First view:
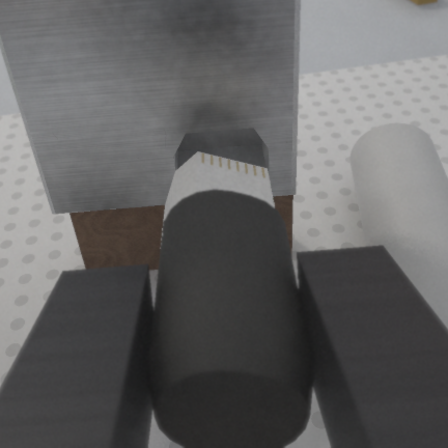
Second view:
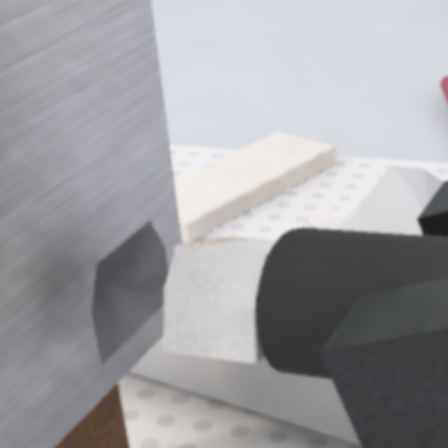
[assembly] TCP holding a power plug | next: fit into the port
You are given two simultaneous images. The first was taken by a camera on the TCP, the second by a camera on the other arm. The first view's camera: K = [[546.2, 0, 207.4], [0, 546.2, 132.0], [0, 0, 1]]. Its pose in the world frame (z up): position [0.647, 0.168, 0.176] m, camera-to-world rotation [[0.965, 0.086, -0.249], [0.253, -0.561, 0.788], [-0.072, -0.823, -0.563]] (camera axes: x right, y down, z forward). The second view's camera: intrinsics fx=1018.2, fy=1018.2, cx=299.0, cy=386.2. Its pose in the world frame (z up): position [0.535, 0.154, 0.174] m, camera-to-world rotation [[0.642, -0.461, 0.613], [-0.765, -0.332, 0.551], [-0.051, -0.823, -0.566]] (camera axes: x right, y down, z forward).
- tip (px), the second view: (202, 290)
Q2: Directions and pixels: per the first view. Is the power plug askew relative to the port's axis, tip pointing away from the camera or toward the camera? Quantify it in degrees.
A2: away, 5°
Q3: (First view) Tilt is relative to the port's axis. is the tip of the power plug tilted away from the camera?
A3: yes
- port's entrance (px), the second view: (131, 286)
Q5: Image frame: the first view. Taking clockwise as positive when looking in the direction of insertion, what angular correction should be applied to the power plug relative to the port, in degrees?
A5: -20°
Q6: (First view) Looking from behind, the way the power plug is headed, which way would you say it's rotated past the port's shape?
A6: Clockwise.
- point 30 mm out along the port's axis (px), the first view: (231, 257)
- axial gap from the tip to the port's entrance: 12.5 mm
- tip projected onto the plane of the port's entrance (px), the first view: (219, 151)
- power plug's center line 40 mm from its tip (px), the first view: (229, 351)
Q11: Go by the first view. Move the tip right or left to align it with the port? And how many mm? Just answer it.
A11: right, 0.4 mm
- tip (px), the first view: (222, 187)
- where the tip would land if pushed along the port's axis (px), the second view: (128, 277)
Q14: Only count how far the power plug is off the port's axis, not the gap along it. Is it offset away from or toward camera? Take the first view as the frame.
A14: Toward
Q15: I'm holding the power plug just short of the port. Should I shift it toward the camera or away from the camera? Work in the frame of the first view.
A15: I should shift it away from the camera.
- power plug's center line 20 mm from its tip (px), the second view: (328, 303)
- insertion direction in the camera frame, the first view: [-0.04, -0.56, 0.83]
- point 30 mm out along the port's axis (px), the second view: (316, 318)
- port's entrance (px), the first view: (221, 158)
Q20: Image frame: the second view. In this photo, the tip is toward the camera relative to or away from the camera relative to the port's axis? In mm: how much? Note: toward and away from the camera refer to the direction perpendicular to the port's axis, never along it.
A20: toward, 1.4 mm
